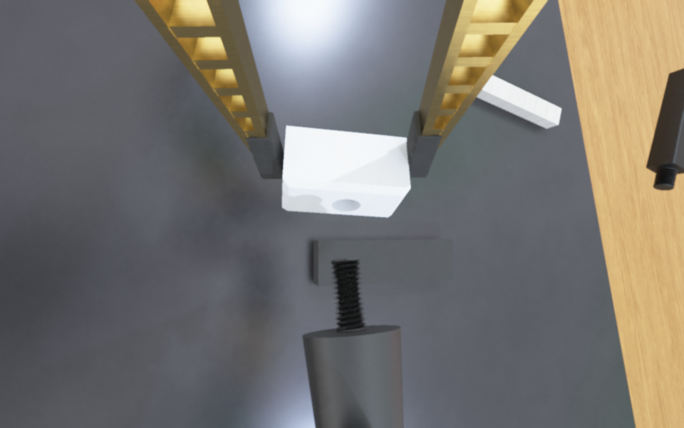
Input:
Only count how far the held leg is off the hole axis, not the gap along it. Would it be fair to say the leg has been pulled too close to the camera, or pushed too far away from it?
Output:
pulled

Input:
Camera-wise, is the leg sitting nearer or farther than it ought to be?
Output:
nearer

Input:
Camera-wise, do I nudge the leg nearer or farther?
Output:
farther

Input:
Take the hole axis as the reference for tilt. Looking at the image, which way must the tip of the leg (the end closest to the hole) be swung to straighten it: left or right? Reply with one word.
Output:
right

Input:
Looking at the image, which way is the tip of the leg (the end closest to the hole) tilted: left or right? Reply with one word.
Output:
left

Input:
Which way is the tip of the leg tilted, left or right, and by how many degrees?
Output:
Left, 4.7 degrees

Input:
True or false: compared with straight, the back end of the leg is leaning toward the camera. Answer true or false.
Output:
false

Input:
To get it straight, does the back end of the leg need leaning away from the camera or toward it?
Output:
Toward the camera

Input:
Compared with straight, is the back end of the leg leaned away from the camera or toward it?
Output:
Away from the camera
